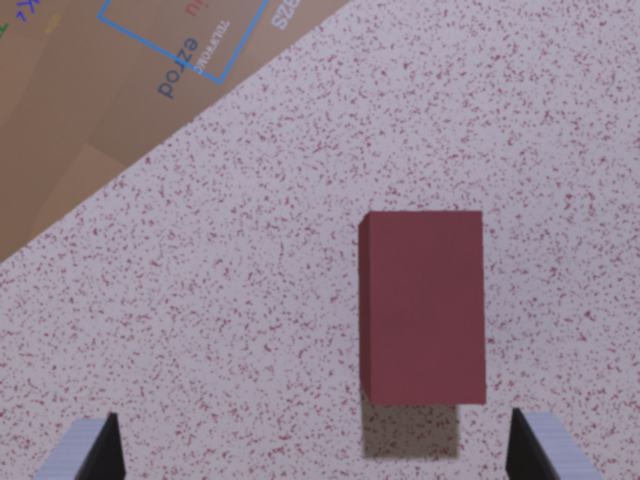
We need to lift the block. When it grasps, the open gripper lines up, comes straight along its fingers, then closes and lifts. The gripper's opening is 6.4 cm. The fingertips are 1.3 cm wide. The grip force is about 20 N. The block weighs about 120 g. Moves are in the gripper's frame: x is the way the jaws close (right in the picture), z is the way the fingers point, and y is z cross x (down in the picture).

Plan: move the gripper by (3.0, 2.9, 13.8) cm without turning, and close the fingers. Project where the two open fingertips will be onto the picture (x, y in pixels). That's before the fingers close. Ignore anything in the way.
(308, 267) and (471, 265)

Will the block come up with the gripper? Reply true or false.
true
